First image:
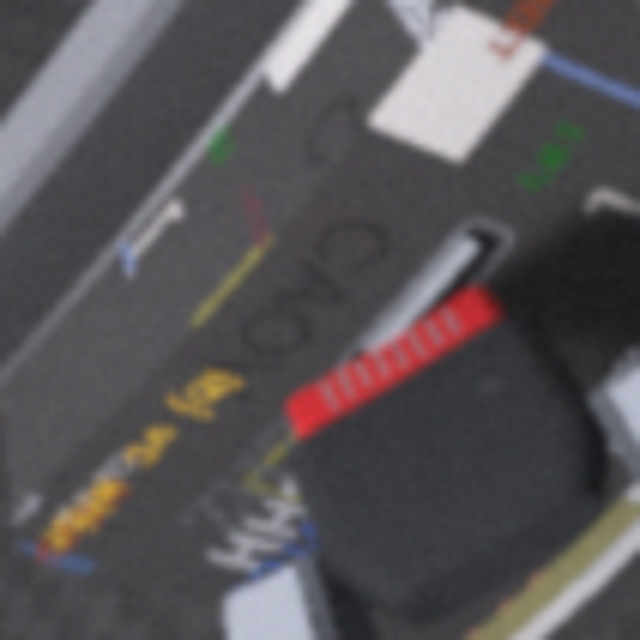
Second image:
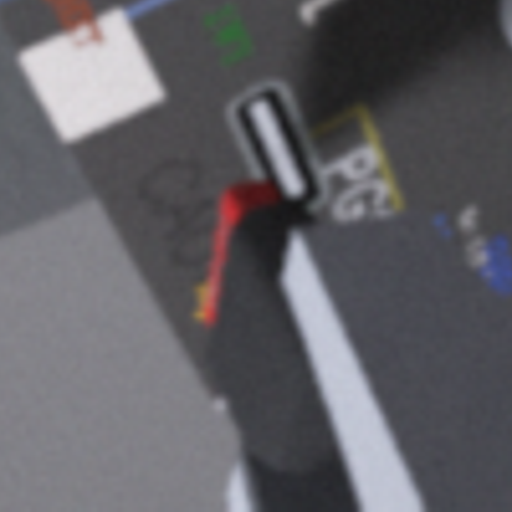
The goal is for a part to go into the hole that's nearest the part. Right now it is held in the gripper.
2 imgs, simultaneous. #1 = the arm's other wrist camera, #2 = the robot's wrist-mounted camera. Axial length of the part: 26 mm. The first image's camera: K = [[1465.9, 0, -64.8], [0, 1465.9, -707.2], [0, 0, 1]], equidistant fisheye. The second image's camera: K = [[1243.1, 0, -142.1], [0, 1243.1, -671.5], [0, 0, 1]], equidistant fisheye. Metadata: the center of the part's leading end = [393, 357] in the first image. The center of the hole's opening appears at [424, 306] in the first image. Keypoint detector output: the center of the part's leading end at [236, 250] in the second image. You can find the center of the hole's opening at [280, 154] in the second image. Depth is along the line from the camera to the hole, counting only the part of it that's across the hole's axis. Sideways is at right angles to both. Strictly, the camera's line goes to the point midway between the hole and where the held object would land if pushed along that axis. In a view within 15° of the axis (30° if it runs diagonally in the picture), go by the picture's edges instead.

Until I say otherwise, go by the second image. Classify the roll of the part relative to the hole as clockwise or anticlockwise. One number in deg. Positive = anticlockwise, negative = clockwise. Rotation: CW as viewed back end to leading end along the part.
-25
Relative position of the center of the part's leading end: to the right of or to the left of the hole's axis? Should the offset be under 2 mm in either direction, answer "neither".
Left
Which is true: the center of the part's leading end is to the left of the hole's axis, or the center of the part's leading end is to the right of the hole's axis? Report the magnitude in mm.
Left, 9 mm
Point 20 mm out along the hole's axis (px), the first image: [496, 443]
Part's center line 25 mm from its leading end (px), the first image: [497, 555]
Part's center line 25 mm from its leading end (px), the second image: [322, 410]
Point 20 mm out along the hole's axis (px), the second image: [346, 263]
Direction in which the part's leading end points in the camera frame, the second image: [-0.05, 0.04, 1.00]
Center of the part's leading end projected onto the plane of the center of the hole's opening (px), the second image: [206, 188]
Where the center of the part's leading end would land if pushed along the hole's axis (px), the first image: [357, 280]
